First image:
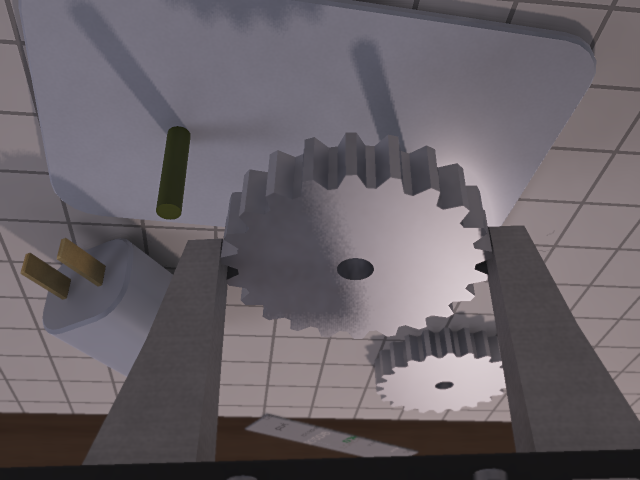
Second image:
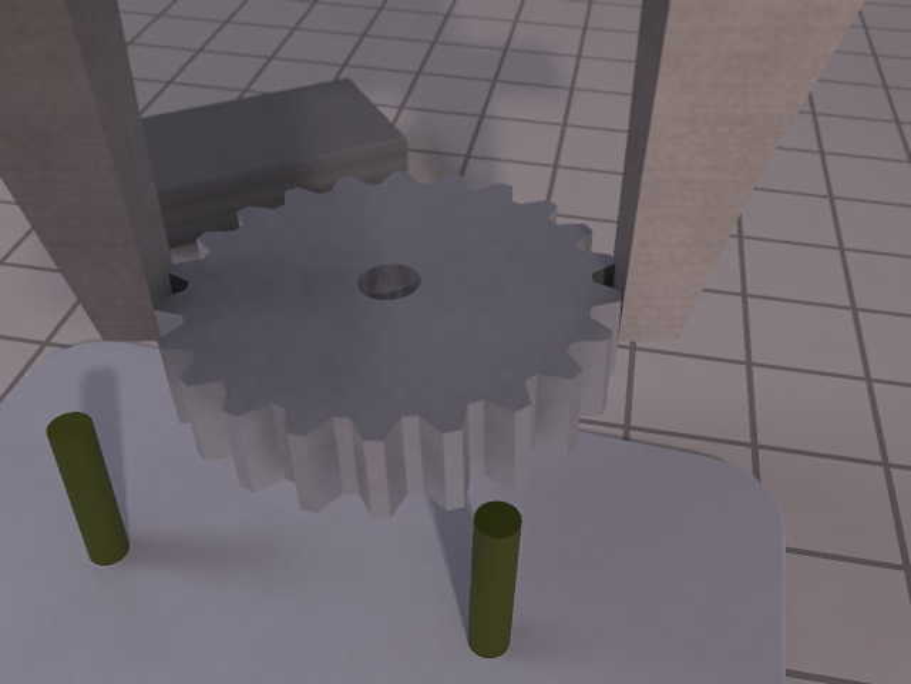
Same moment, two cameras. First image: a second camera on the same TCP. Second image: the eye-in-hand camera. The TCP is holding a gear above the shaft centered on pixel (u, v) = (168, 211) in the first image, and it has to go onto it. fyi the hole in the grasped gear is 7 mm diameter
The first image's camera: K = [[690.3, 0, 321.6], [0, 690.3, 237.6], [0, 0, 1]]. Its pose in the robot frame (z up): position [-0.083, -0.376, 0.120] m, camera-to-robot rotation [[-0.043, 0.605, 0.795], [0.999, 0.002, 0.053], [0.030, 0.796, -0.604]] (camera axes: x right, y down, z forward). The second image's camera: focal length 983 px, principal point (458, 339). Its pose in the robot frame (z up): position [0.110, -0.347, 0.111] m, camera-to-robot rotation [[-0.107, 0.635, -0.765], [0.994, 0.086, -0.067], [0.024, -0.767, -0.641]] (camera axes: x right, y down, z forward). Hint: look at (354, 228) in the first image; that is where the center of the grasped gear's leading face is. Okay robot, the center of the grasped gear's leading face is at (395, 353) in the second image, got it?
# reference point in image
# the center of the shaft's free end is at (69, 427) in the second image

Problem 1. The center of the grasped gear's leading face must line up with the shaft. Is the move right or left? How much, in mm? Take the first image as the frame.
Left, 38 mm
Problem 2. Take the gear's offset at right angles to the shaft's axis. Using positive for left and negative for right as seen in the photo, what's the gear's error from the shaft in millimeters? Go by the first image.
-38 mm
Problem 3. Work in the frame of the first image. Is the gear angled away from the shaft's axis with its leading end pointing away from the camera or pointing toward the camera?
Away
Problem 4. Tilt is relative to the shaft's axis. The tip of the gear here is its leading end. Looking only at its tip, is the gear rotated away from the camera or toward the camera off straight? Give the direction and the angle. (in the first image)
Away from the camera, 1.7°
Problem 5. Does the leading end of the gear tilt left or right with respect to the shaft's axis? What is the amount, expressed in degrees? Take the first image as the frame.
Right, 3.1°
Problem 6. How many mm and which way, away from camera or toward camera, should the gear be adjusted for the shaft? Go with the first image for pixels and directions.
9 mm away from the camera.
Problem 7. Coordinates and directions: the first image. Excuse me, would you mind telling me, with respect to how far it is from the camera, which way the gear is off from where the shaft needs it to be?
Too near the camera
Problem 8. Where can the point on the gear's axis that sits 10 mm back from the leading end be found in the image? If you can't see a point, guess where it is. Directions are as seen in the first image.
(355, 268)
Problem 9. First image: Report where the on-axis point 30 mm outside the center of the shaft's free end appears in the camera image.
(151, 336)
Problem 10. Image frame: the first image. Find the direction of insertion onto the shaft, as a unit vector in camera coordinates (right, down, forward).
[-0.03, -0.80, 0.60]
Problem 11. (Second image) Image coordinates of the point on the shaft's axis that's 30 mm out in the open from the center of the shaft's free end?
(0, 214)
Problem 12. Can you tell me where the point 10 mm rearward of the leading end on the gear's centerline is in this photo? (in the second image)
(389, 282)
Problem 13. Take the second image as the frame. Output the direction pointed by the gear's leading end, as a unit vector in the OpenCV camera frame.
[0.03, 0.79, 0.61]
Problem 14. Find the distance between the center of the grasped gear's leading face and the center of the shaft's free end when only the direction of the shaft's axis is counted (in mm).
10 mm
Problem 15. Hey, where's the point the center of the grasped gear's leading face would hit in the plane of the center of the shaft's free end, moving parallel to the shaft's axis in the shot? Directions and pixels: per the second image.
(396, 415)
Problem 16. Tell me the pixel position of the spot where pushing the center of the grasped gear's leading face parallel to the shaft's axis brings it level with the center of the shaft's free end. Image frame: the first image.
(352, 190)
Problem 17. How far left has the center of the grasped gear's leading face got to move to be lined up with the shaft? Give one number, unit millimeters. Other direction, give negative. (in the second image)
38
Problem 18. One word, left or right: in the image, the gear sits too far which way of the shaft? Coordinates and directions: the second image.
right
